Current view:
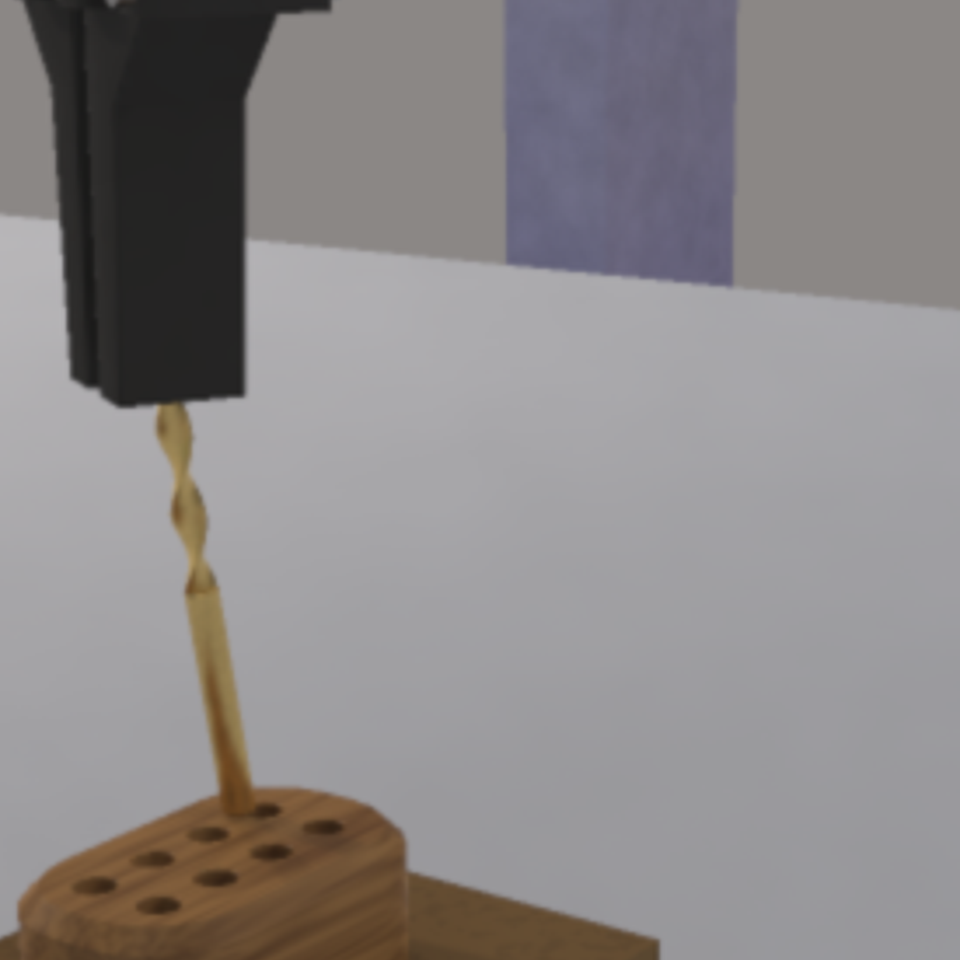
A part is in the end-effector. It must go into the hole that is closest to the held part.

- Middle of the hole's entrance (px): [261, 809]
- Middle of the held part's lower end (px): [239, 810]
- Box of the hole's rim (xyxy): [240, 802, 282, 817]
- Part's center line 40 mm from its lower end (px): [174, 432]
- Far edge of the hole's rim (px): [261, 802]
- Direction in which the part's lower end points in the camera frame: [0.12, 0.90, 0.42]
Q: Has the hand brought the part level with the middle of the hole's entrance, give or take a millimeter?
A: Yes
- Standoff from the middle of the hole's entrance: 0 mm
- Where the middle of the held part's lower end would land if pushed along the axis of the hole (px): [239, 813]
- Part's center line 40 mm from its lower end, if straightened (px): [225, 409]
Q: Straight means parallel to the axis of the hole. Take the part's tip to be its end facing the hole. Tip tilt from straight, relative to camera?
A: 9° away from the camera.
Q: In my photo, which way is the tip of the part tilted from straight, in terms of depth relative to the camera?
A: Away from the camera
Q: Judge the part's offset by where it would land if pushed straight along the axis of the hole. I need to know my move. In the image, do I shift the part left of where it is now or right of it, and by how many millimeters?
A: Right of it, 2 mm
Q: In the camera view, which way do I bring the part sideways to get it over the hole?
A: To the right
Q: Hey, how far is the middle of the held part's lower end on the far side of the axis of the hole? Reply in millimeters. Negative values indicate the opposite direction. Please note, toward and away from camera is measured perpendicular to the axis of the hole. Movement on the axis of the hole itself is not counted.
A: -1
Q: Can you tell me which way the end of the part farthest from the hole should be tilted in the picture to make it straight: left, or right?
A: Right
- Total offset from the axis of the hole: 2 mm
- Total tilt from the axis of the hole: 11°
